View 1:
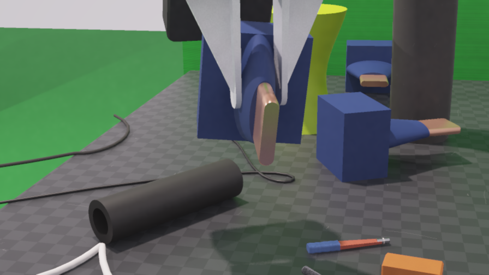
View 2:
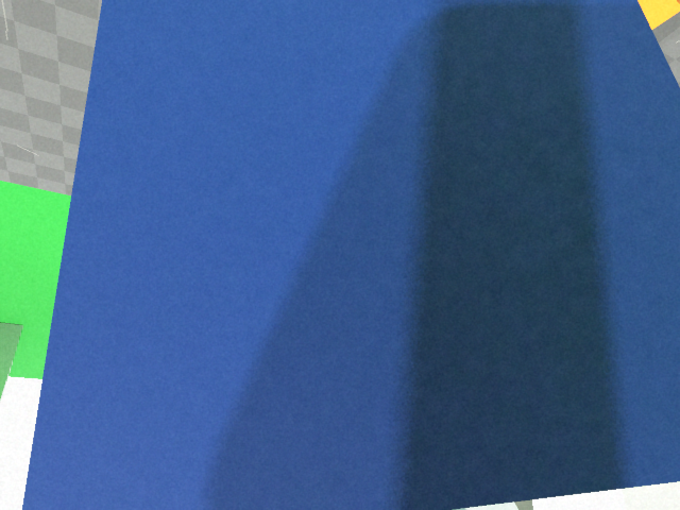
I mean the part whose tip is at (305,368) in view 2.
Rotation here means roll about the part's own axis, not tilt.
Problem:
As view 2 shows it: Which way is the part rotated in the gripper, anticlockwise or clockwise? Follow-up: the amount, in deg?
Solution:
anticlockwise, 5°
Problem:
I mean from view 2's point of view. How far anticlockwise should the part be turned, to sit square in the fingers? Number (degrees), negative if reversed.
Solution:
-5
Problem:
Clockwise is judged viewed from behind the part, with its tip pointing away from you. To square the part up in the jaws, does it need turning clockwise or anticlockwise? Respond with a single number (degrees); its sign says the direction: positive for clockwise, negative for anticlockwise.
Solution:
5
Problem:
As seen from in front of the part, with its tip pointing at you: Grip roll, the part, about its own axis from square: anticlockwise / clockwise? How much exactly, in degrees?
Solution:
clockwise, 5°
